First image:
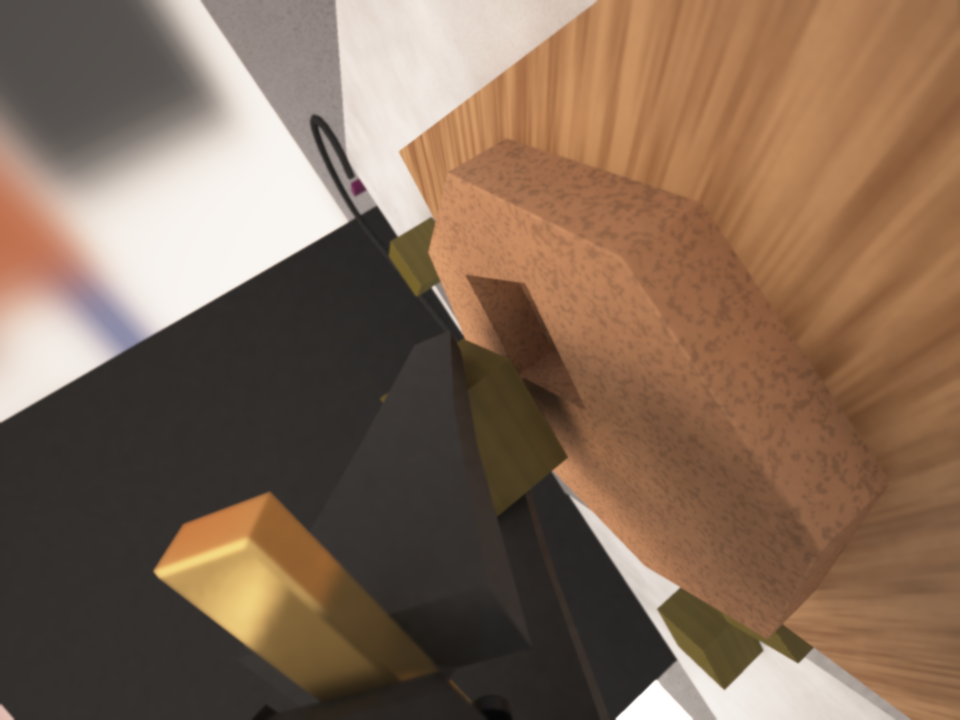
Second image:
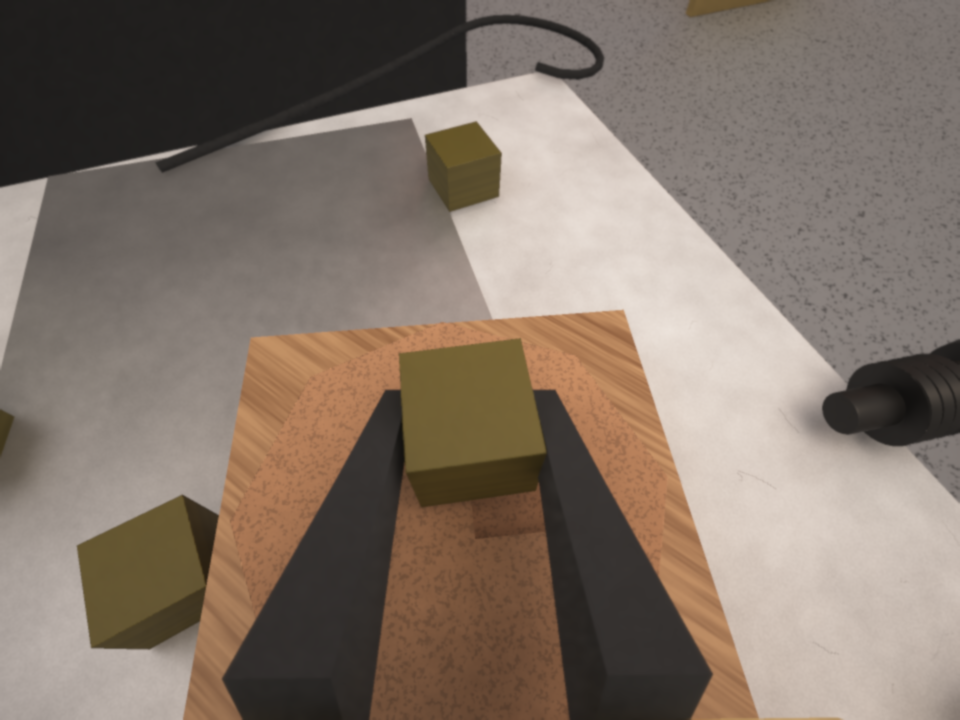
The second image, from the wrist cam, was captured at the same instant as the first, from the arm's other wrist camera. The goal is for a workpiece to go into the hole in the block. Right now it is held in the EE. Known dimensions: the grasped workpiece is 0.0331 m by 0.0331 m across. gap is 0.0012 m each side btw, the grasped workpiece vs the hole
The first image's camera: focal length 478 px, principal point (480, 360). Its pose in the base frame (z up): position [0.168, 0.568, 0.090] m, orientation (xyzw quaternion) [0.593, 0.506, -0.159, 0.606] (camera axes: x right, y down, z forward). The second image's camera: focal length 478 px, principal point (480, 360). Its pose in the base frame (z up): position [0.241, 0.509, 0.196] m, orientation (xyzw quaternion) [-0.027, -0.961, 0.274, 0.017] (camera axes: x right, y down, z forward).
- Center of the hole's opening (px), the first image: (521, 337)
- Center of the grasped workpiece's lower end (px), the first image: (512, 393)
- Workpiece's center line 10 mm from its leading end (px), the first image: (484, 415)
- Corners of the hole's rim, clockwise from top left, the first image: (464, 274), (525, 283), (586, 410), (518, 375)
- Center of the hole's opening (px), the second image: (526, 473)
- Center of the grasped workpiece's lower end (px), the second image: (471, 445)
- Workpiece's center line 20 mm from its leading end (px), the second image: (469, 417)
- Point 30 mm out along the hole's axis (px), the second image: (537, 435)
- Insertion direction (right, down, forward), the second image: [-0.02, 0.53, 0.85]
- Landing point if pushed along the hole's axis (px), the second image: (471, 454)
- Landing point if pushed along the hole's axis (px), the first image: (532, 379)
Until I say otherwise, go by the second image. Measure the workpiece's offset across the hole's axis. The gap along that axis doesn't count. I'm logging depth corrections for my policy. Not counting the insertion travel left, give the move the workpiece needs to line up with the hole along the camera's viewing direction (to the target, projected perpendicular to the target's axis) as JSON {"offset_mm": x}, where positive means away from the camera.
{"offset_mm": -3.5}
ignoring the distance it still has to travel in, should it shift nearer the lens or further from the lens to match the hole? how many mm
nearer the lens, 3.5 mm
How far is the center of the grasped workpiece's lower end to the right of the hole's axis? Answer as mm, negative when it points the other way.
-17.9
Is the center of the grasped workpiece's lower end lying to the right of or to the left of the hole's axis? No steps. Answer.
Left
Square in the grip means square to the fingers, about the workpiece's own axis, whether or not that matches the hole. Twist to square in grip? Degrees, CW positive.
+7.5°
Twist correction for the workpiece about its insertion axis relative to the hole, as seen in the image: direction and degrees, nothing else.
clockwise 2.0°
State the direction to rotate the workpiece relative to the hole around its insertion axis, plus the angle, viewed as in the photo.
clockwise, 2.0°
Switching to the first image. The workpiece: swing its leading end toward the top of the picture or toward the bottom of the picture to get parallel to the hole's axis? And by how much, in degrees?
1.5 deg down
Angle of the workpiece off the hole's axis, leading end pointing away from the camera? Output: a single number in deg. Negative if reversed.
-1.0
